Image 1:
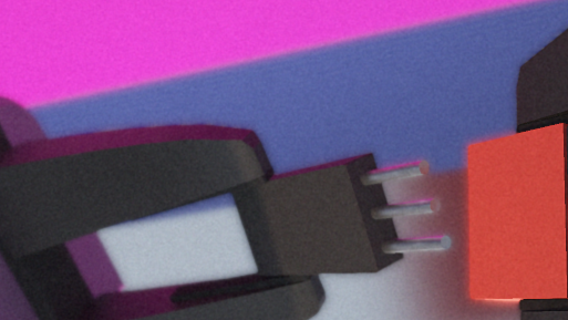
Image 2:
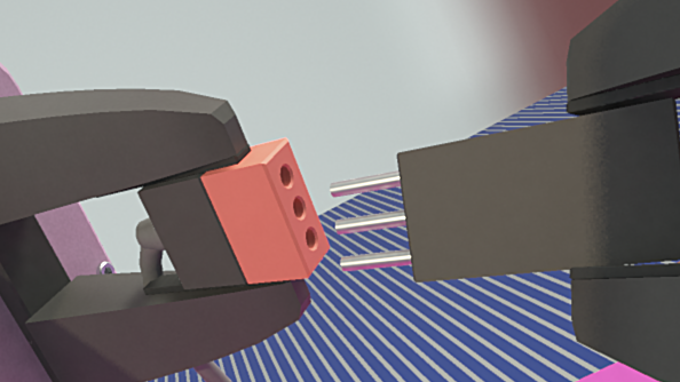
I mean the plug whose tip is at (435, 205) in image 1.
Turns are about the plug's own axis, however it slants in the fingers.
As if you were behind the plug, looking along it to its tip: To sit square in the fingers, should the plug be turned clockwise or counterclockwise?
Clockwise
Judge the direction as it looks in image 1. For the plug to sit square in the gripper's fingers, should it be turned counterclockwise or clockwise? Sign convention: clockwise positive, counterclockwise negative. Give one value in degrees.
-10
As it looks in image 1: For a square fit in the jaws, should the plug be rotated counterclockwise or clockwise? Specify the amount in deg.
10° counterclockwise
